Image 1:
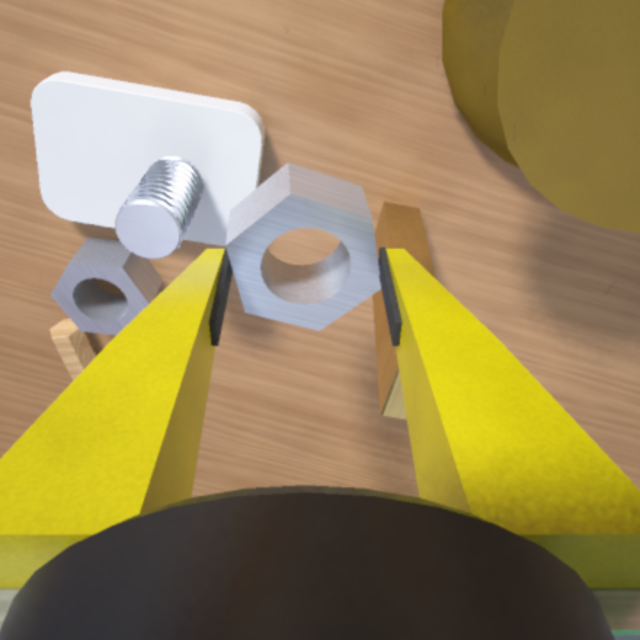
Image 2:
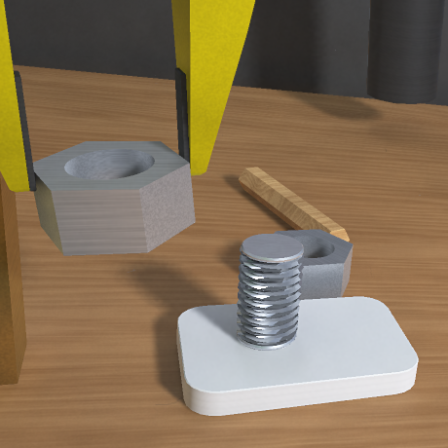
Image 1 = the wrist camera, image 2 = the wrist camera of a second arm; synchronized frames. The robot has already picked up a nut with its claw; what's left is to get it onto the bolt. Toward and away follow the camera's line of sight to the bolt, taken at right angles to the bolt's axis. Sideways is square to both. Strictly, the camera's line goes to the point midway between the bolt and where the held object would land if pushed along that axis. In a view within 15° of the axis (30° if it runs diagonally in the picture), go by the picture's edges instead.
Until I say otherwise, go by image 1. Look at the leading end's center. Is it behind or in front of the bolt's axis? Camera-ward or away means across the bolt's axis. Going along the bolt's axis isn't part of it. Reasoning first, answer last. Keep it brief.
Image 1: leading end at (302, 230), bolt at (147, 231)
Image 2: leading end at (119, 224), bolt at (272, 245)
Let g be the gap along the axis, d the offset away from image 1's camera, and s the offset to the right in image 1
s ≈ 45.5 mm
In image 1 it looks -22.3 mm out along the axis: 0.58 g + 0.8 d - 0.16 s = -22.3
In image 2 it looks 3.7 mm out along the axis: 0.9 g + 0.43 d + 0.01 s = 3.7
Solving: g = 19.2 mm, d = -32.7 mm
=> in front
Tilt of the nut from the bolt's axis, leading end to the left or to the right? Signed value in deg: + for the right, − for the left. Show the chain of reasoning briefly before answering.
Leading end at (302, 230)
20 mm back along its center line: (305, 266)
If it were straight, that would be at (297, 267)
The difference has a component of 7.2 px to the right
At about 3.68 px/mm, that's 7.2 / 3.68 = 2.0 mm
Its rear end leans asin(2.0 / 20) = 6° that way, so its leading end points to the left
=> -6
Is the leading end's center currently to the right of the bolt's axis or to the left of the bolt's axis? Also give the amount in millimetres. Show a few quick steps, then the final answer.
Leading end at (302, 230), bolt at (147, 231)
Gap along the axis ≈ 18.9 mm
Pushed straight on, it lands at (305, 201)
Its miss has a component of 138.1 px to the right
Scale that way ≈ 3.03 px/mm
Offset = 138.1 / 3.03 = 45.6 mm
=> right, 45.6 mm
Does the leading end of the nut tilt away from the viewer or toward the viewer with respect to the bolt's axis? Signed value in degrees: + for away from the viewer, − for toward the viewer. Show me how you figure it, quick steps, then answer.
Leading end at (302, 230)
20 mm back along its center line: (305, 266)
If it were straight, that would be at (297, 267)
The difference has a component of 3.6 px toward the viewer
At about 3.15 px/mm, that's 3.6 / 3.15 = 1.1 mm
Its rear end leans asin(1.1 / 20) = 3° that way, so its leading end points away from the viewer
=> 3
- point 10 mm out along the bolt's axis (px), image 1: (138, 246)
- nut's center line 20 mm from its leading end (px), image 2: (110, 164)
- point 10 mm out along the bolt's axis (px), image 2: (274, 221)
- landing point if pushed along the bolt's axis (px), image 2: (121, 278)
